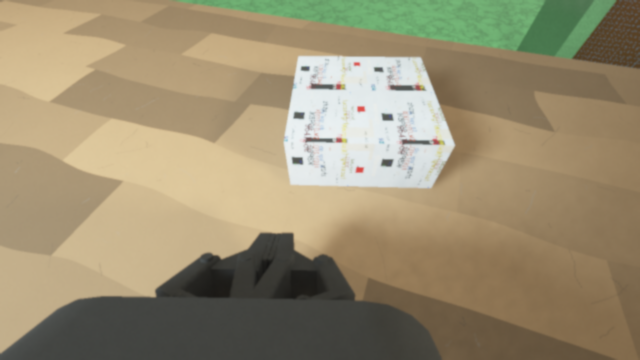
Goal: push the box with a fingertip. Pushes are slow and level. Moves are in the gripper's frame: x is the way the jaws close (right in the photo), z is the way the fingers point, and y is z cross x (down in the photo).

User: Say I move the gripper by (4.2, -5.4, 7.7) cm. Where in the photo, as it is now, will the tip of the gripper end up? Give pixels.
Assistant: (352, 125)

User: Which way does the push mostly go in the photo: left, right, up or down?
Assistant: up

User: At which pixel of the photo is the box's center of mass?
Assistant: (359, 117)

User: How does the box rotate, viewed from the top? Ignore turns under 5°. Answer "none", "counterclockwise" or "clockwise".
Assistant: none

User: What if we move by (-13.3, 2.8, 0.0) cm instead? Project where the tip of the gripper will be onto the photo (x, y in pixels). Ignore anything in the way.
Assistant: (27, 297)

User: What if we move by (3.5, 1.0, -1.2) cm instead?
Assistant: (351, 290)

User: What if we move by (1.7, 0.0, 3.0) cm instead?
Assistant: (315, 225)

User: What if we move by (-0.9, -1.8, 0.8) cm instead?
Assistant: (261, 212)
